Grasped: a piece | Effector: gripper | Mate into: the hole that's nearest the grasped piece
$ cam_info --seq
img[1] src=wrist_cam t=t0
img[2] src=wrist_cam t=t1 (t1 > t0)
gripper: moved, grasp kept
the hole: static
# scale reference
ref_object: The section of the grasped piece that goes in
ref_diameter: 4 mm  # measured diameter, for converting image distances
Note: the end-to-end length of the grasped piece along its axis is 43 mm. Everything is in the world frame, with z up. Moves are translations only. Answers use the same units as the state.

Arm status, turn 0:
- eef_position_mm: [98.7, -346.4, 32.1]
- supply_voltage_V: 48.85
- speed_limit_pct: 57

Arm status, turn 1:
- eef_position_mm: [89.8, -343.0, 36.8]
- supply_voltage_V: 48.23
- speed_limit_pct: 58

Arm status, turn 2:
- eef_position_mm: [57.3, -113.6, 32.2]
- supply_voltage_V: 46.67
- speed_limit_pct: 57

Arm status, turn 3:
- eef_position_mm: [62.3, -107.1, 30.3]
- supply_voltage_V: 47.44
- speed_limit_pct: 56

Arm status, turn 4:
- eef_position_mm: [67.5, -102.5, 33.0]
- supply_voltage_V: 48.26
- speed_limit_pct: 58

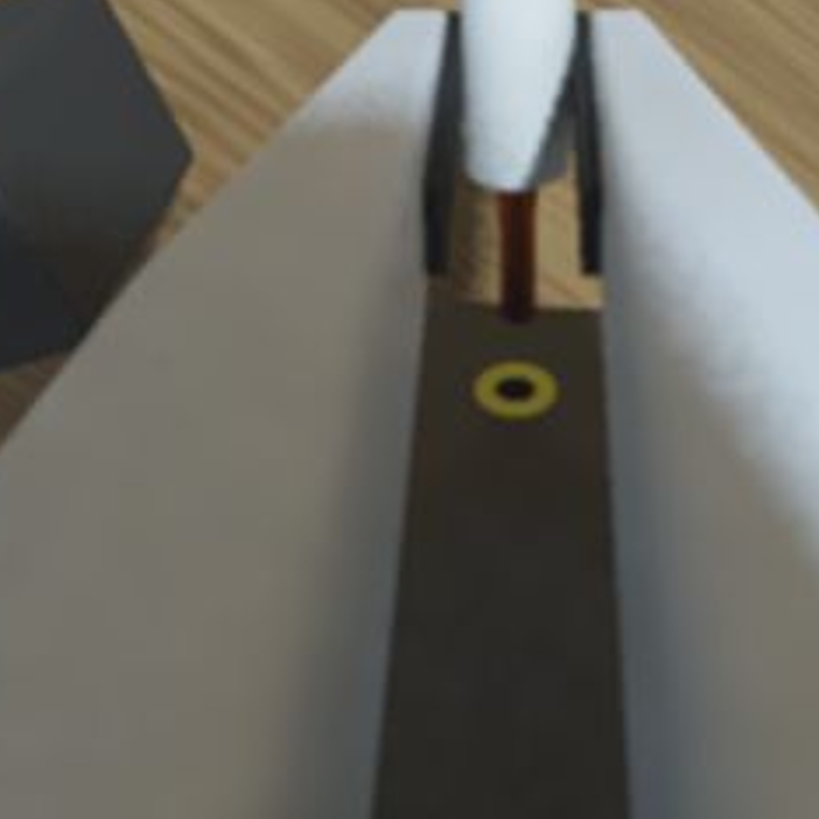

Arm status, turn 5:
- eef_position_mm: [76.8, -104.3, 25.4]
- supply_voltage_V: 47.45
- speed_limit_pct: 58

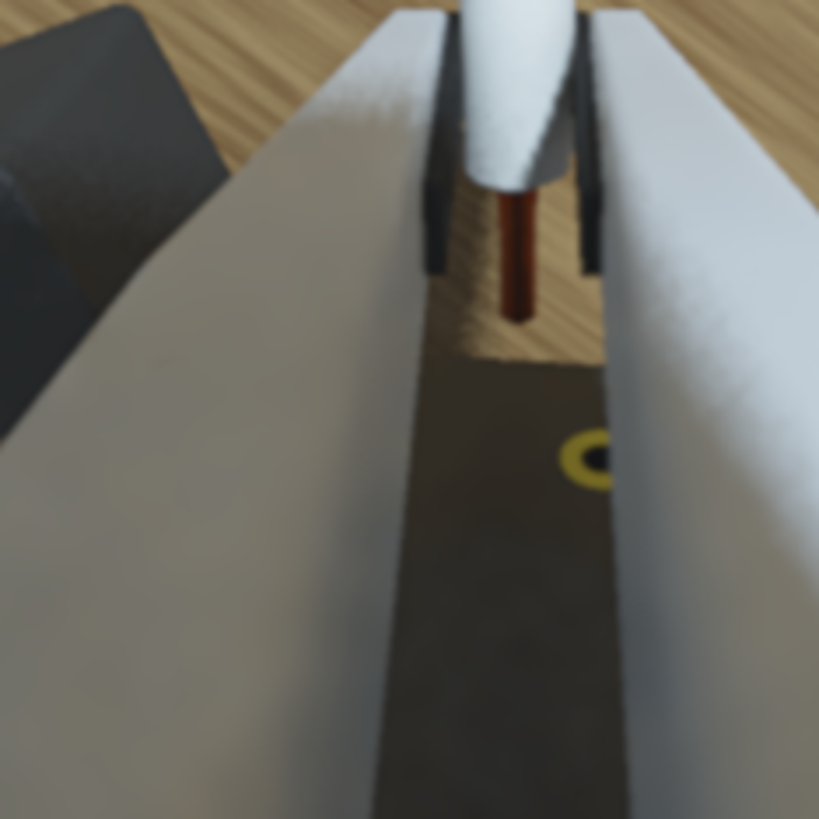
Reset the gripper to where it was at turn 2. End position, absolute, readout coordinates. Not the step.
[57.3, -113.6, 32.2]
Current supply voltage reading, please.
47.45 V
